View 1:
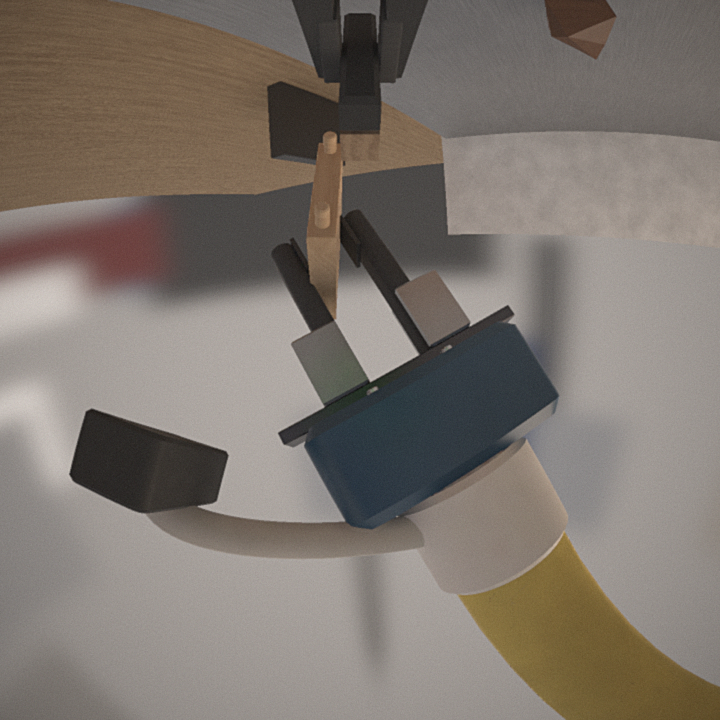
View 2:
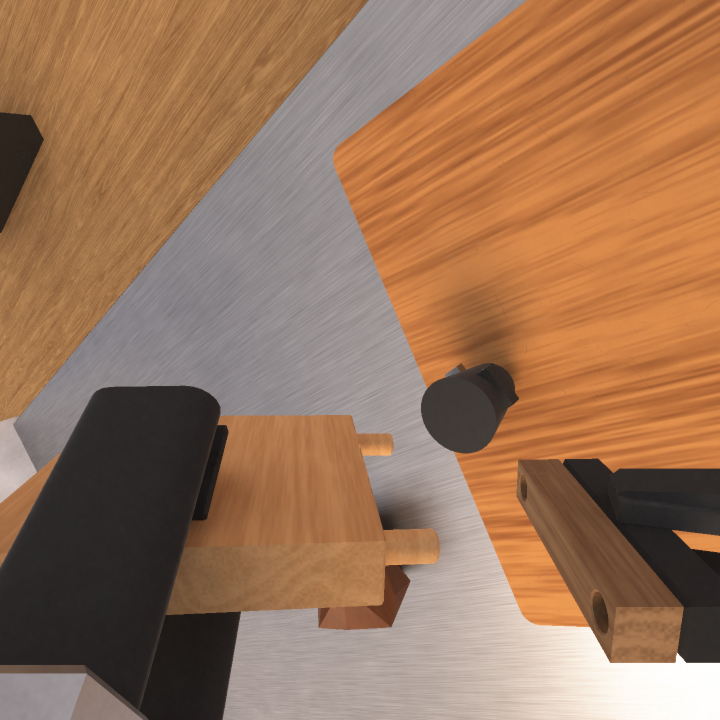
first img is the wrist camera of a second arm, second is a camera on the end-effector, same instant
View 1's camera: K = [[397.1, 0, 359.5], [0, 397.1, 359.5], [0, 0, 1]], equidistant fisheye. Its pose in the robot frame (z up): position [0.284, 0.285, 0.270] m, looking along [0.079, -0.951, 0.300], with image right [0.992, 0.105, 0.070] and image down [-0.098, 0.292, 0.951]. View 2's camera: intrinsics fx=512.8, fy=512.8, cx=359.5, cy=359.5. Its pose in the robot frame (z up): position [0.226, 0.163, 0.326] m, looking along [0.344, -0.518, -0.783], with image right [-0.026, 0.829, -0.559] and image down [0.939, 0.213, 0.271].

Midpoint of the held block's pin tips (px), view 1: [326, 166]
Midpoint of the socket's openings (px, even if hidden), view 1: [360, 103]
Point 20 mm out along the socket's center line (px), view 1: [360, 143]
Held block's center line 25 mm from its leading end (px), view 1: [326, 207]
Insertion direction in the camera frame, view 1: [0.00, -0.27, -0.96]
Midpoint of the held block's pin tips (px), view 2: [409, 484]
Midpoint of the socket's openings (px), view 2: [553, 537]
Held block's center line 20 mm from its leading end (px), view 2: [318, 486]
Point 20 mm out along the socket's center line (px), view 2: [464, 538]
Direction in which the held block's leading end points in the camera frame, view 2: [0.99, 0.01, 0.11]
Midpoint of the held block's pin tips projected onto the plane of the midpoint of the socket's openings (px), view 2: [558, 483]
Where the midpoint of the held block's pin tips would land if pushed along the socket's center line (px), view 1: [320, 105]
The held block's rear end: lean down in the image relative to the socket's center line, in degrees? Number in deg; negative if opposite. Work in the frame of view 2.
+1
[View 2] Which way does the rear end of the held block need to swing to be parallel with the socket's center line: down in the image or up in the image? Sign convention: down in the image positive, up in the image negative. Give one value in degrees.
-1
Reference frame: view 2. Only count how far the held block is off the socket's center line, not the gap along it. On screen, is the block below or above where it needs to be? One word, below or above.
above
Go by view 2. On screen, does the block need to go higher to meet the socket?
No
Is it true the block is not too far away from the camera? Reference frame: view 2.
Yes
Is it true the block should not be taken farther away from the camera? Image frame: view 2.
No
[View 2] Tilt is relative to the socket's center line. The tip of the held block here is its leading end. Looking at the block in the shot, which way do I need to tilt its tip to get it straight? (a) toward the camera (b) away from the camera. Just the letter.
a
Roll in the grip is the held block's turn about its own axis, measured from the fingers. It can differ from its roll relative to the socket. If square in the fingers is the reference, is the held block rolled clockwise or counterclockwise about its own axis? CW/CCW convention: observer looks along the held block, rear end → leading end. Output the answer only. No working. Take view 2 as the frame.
Counterclockwise
